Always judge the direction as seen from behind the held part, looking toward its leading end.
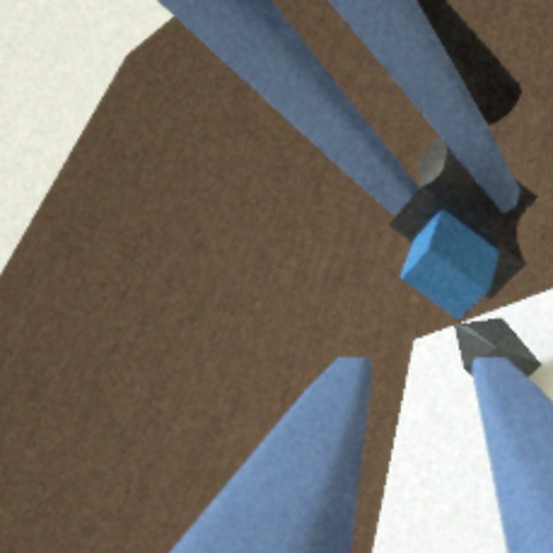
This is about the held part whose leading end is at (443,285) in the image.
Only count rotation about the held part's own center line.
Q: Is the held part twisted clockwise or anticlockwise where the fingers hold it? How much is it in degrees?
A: 15° clockwise
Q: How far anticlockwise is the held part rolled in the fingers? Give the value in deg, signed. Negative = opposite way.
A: -15
